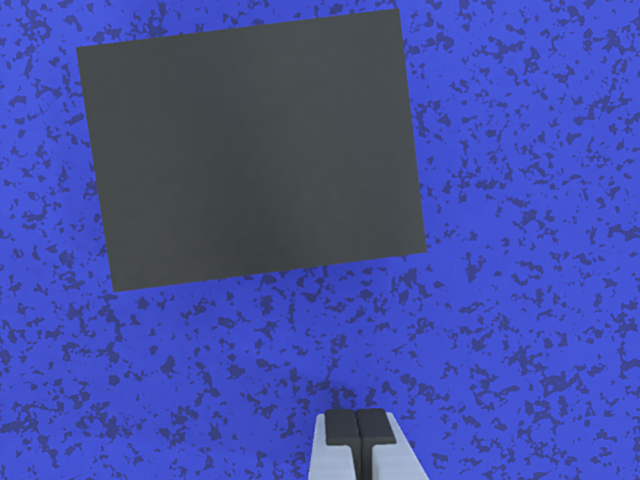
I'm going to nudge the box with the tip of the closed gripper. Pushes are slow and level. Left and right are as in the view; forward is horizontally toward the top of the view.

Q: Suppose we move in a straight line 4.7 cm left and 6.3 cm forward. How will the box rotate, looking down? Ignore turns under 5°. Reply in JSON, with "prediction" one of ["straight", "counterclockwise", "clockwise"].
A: {"prediction": "clockwise"}
